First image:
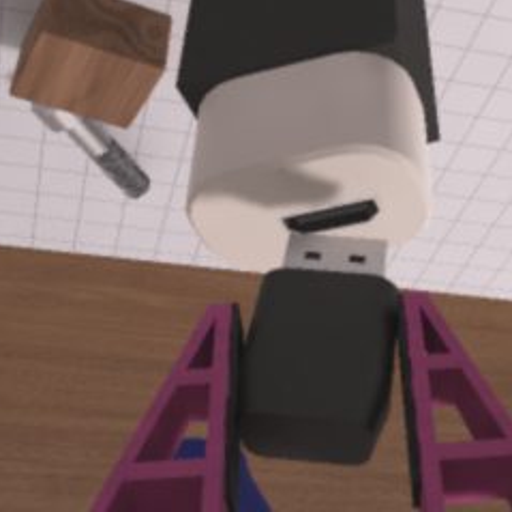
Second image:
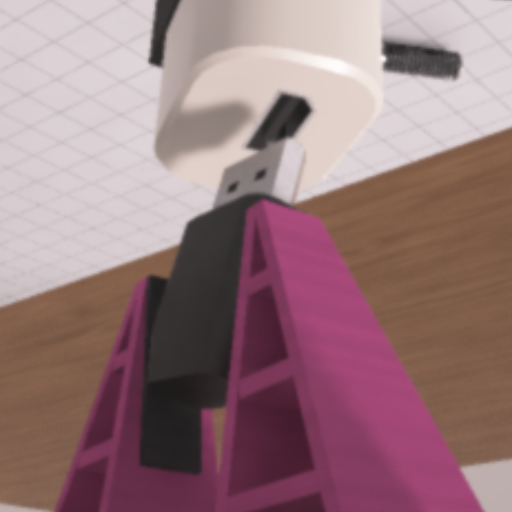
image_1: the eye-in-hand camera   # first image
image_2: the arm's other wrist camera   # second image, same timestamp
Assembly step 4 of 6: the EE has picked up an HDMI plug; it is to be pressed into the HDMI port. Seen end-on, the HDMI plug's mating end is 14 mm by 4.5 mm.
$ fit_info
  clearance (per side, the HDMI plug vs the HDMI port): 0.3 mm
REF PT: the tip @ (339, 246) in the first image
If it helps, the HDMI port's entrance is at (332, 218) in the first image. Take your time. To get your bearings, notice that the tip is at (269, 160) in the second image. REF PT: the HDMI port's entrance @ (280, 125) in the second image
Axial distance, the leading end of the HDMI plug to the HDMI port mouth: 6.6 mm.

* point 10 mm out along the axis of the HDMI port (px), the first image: (332, 276)
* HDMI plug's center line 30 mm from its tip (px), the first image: (305, 437)
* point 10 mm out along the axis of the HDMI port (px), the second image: (278, 192)
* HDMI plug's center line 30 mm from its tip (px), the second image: (204, 390)
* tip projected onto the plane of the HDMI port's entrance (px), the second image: (270, 115)
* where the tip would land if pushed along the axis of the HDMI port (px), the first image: (339, 208)
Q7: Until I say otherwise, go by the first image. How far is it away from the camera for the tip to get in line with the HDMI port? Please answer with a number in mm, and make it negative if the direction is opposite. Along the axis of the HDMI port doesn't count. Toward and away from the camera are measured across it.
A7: 2
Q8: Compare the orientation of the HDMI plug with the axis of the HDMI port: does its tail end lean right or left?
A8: left
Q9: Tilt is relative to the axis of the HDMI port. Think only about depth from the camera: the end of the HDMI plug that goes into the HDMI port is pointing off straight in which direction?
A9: Away from the camera
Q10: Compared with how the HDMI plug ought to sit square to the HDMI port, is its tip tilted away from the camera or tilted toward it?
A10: Away from the camera
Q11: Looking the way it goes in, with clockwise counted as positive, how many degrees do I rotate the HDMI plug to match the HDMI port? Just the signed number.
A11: -17
